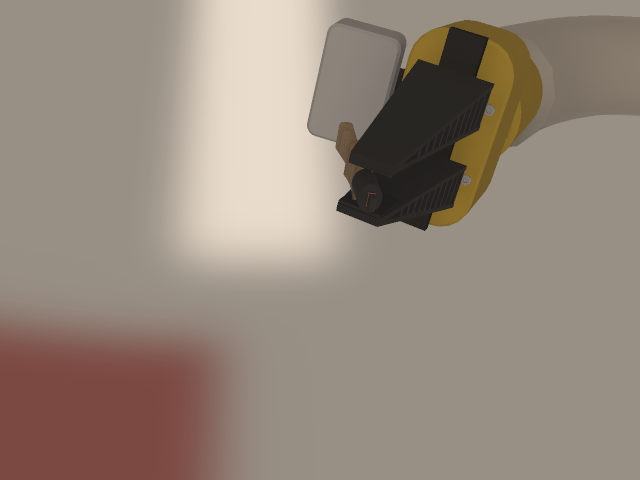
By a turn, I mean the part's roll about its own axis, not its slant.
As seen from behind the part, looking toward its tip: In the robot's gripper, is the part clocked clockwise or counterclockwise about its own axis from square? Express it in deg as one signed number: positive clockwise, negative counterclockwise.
+4

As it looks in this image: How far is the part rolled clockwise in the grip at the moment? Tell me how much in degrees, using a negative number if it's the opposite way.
-4
